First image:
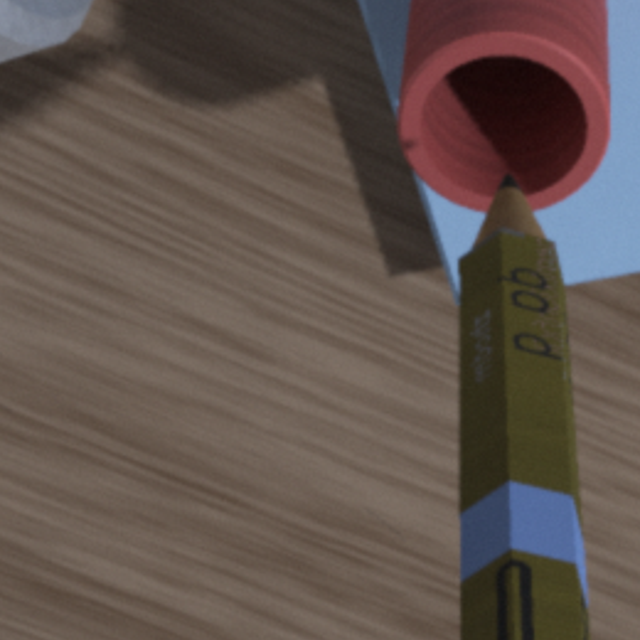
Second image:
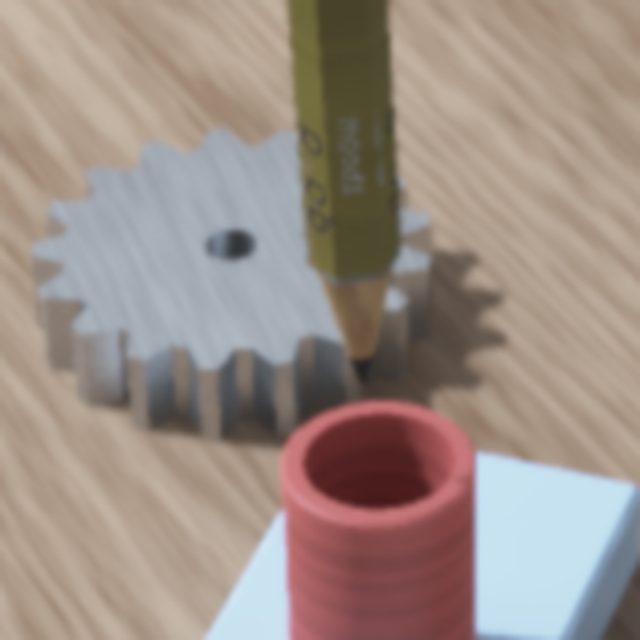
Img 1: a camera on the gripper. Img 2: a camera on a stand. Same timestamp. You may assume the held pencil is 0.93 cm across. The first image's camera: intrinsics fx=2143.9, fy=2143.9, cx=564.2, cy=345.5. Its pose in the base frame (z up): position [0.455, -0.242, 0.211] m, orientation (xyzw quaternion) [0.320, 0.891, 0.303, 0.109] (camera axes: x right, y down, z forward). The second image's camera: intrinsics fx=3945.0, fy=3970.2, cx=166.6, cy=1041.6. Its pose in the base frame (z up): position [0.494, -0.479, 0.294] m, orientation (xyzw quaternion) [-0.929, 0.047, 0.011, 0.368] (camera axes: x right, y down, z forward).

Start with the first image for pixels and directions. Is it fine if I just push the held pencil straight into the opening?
Not yet. Tilt the held pencil's rear end 2.4° left, pivoting on its leading end. Then slide it straight in.
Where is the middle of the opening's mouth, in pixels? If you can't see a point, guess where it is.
[503, 128]
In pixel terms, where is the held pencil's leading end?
[508, 178]
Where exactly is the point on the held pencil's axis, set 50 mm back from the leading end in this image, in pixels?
[523, 569]
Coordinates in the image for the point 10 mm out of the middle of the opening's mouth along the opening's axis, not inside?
[501, 187]
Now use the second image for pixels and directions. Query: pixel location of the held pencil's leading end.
[362, 380]
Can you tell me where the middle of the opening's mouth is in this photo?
[378, 460]
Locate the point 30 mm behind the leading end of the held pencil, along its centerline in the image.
[345, 117]
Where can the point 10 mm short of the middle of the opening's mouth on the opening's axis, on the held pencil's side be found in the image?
[377, 381]
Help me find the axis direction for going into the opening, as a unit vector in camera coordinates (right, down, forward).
[0.05, 0.68, 0.73]
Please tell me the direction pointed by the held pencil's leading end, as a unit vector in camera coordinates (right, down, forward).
[0.09, 0.70, 0.71]
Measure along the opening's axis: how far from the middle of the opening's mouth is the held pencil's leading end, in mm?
10.9 mm
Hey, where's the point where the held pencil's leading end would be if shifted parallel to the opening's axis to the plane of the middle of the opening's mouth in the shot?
[364, 467]
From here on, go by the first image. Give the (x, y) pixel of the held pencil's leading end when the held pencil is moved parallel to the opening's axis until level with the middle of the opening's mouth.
[510, 113]
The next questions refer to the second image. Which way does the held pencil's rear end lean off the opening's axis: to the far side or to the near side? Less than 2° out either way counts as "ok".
ok
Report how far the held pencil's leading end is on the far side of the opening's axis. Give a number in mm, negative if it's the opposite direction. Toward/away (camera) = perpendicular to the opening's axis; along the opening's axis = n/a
-1.0
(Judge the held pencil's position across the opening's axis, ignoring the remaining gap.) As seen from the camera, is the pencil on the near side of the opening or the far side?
near
